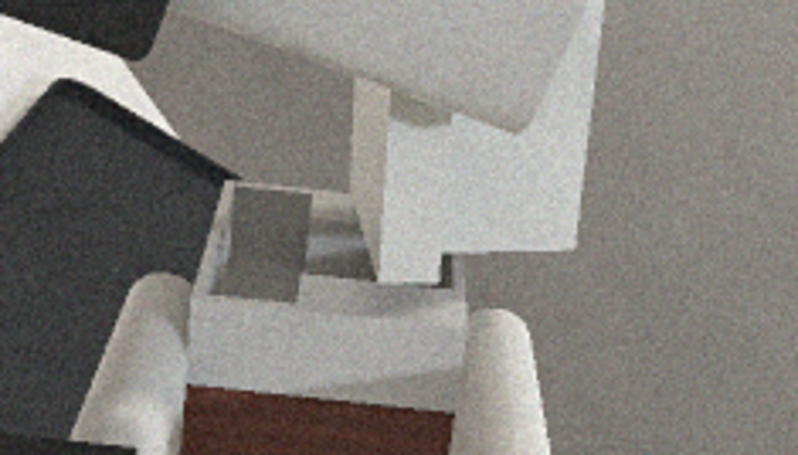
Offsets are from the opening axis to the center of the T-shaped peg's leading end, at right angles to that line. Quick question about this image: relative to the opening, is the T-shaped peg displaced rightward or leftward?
It's displaced rightward.
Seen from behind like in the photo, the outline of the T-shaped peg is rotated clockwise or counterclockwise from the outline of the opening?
counterclockwise
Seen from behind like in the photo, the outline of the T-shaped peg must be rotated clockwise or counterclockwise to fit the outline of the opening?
clockwise
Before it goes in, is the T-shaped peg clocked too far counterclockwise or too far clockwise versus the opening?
counterclockwise
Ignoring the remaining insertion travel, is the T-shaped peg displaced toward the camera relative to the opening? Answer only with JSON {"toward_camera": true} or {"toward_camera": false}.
{"toward_camera": false}
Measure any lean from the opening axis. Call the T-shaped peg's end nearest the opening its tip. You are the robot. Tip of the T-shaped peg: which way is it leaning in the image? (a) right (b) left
a
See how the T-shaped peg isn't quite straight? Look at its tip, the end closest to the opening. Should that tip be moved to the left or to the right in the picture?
Left
